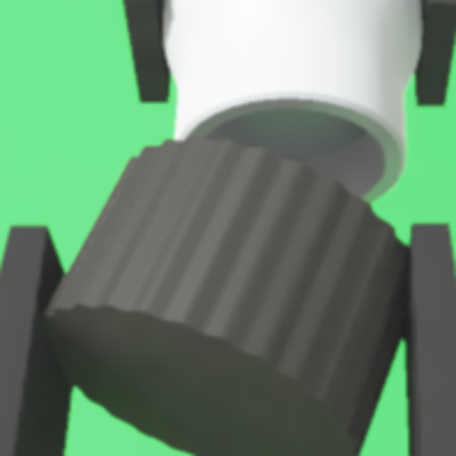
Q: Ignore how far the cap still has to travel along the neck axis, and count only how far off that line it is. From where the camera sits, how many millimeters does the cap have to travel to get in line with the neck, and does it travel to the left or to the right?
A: 2.3 mm, to the right

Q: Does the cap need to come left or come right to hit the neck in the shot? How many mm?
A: Right, 2.3 mm

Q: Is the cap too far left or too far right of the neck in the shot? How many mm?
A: Left, 2.3 mm

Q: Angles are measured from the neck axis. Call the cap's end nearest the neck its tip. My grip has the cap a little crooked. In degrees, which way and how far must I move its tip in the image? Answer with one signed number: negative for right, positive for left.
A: 20°

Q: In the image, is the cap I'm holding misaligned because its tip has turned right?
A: Yes

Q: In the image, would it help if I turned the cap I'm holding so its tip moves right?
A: No

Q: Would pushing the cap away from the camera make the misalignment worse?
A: No

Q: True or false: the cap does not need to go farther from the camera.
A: False

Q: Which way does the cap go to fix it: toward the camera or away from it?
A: Away from the camera, 2.9 mm.
